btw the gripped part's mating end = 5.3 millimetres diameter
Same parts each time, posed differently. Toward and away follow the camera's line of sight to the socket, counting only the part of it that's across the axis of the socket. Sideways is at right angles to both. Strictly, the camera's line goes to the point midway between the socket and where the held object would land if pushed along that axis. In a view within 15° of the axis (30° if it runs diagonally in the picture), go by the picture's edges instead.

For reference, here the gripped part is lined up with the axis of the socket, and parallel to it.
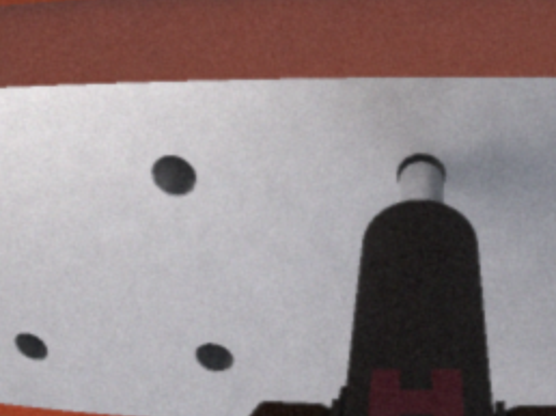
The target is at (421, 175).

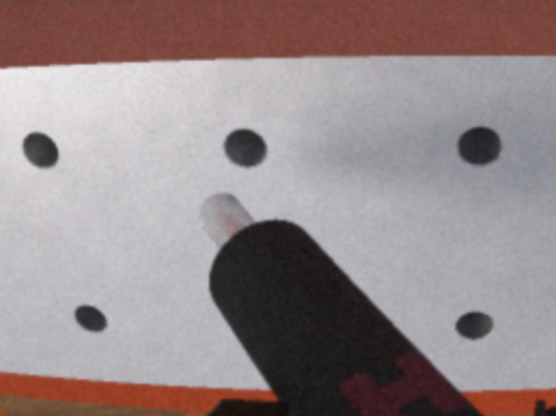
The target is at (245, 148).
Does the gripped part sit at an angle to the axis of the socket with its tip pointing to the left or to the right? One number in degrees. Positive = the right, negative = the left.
-28

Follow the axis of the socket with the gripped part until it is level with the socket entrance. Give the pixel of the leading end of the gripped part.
(245, 148)

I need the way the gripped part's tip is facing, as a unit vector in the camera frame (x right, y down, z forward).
[-0.58, -0.39, 0.72]

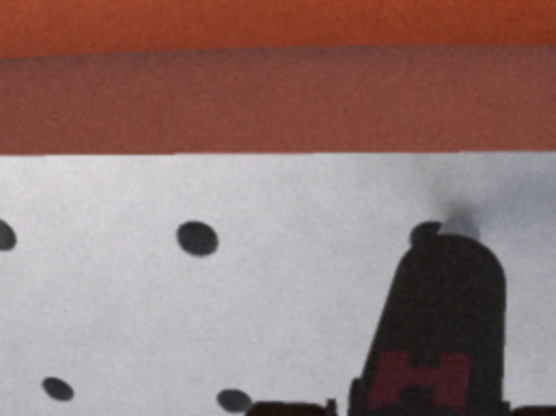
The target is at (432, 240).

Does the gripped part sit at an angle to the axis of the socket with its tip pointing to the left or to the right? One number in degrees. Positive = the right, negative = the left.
6

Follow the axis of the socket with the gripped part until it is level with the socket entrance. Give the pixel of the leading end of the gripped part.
(458, 225)

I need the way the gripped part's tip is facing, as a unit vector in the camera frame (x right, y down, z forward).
[0.06, -0.29, 0.95]

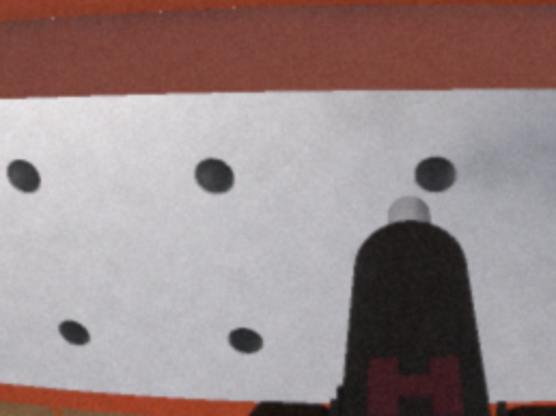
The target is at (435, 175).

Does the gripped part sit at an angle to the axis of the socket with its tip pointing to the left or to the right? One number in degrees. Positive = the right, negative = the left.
-2

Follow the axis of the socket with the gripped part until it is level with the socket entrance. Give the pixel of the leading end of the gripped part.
(411, 166)

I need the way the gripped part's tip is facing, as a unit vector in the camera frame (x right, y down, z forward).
[-0.07, -0.36, 0.93]

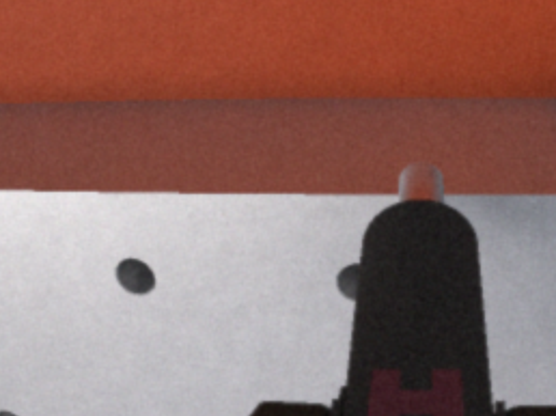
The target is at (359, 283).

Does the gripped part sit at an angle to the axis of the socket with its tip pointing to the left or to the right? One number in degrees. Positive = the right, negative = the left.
-2

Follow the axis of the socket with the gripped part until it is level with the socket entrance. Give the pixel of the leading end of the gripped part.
(421, 177)

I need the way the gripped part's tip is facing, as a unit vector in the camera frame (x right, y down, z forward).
[-0.04, -0.48, 0.87]

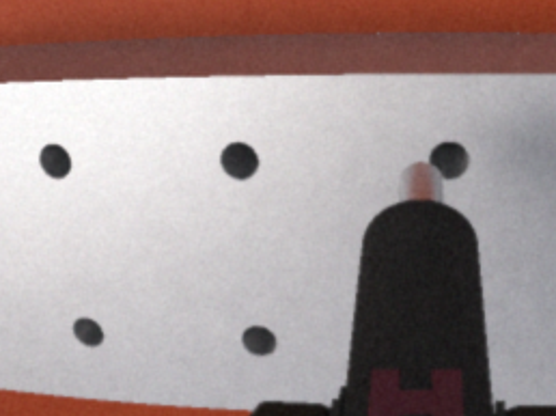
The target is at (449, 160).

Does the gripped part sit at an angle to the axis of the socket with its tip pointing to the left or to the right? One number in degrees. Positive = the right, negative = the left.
-1

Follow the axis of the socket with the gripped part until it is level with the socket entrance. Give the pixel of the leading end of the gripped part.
(424, 133)

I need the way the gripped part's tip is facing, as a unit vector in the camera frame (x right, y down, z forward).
[-0.04, -0.48, 0.87]

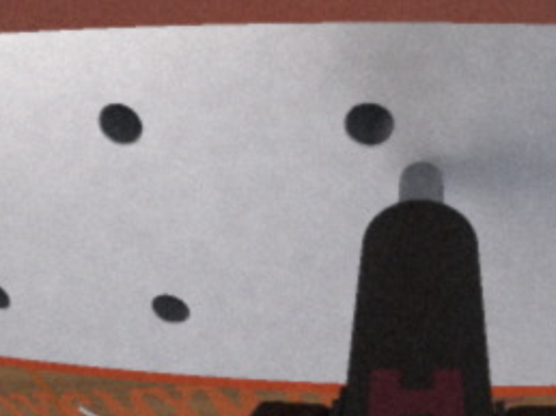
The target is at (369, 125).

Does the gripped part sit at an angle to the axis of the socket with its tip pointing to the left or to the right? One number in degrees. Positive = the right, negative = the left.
-1

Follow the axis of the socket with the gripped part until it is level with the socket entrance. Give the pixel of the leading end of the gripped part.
(421, 178)

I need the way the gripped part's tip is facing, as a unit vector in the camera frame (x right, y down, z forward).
[-0.04, -0.48, 0.87]

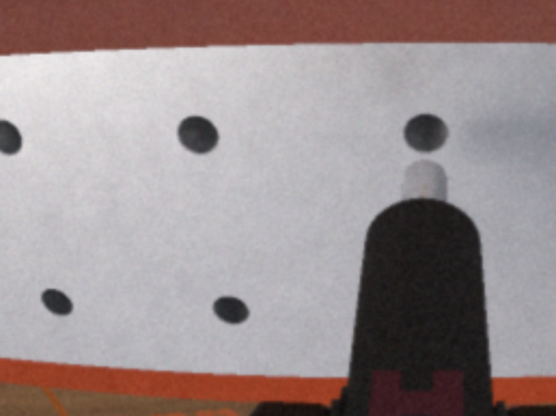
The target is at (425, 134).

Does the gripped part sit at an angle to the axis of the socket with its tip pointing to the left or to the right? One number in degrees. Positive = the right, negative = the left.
0

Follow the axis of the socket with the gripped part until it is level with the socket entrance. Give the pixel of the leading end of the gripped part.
(425, 133)

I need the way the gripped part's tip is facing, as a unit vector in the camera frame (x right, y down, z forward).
[-0.03, -0.49, 0.87]
